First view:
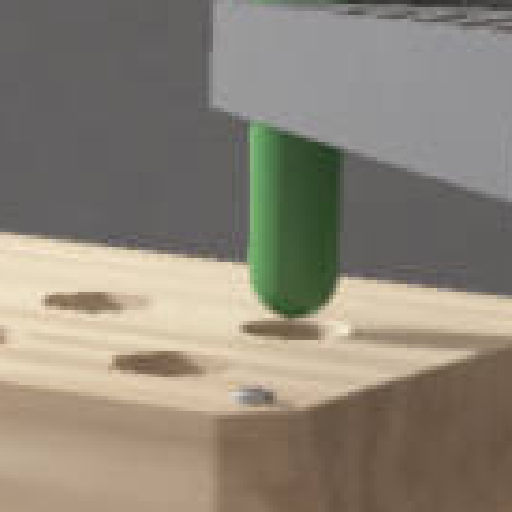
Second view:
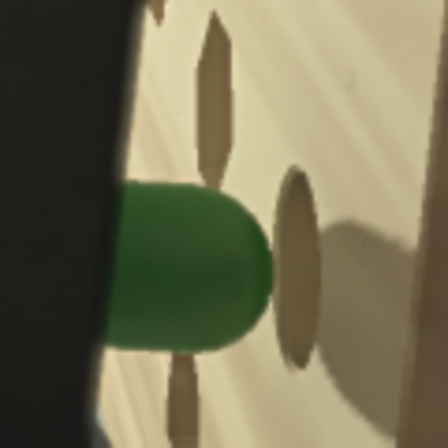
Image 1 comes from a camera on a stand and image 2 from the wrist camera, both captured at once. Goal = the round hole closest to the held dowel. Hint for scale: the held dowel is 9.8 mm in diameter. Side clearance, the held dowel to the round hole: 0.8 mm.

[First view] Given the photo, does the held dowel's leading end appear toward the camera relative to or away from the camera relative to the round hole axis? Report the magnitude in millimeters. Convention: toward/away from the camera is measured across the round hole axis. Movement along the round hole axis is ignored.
toward, 0.3 mm
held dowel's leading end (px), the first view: (293, 316)
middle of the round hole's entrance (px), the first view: (295, 329)
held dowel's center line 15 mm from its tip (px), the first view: (296, 179)
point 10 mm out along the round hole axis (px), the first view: (297, 237)
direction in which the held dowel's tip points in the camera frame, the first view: [0.00, 0.98, 0.22]
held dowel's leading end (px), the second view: (271, 272)
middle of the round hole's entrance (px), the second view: (294, 268)
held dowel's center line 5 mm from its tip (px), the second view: (189, 267)
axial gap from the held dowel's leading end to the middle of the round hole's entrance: 1.4 mm
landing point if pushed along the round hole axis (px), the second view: (294, 274)
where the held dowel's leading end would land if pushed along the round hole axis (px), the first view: (293, 329)
